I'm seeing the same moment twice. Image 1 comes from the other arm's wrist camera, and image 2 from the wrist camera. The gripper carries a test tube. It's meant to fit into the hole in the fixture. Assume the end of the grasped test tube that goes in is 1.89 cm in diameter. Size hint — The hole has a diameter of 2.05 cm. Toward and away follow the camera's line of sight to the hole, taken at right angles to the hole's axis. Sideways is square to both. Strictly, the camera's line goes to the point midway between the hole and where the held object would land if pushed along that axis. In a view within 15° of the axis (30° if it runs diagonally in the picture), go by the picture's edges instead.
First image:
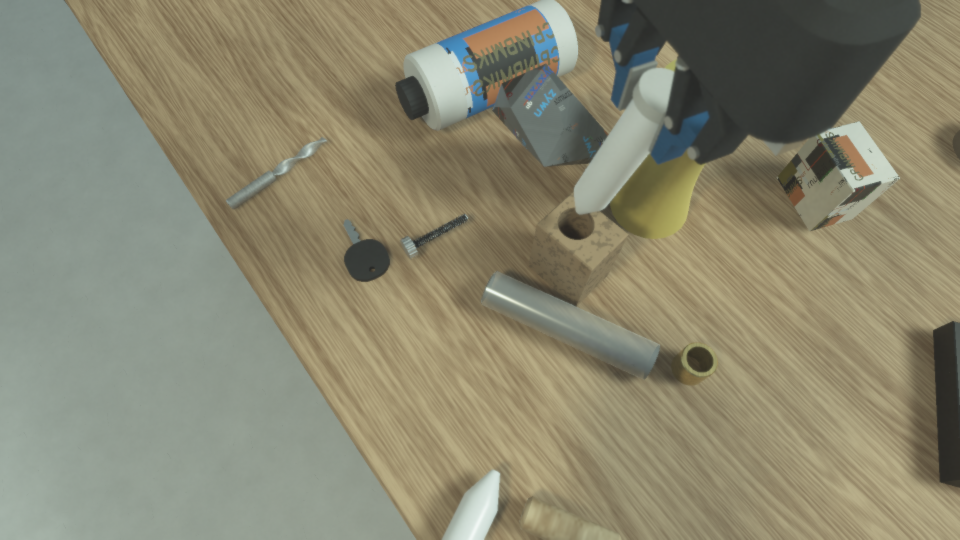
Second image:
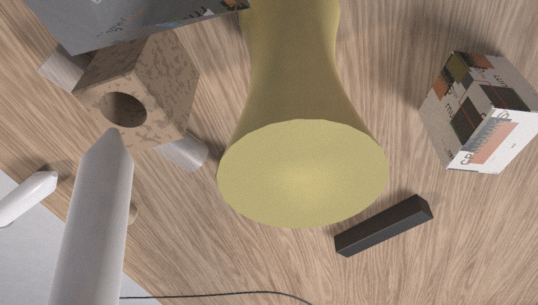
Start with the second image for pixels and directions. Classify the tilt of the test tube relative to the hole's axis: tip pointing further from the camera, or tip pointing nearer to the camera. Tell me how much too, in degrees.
0°
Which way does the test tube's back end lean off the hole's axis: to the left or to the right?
right
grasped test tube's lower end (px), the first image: [579, 210]
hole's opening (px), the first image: [576, 223]
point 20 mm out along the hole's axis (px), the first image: [582, 204]
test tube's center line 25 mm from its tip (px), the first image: [597, 186]
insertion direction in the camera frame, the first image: [-0.01, 0.42, 0.91]
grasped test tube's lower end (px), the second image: [113, 131]
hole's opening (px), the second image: [123, 110]
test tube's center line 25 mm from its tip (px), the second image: [104, 181]
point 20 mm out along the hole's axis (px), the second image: [108, 142]
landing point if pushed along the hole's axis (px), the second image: [123, 110]
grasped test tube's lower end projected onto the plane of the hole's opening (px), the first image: [575, 223]
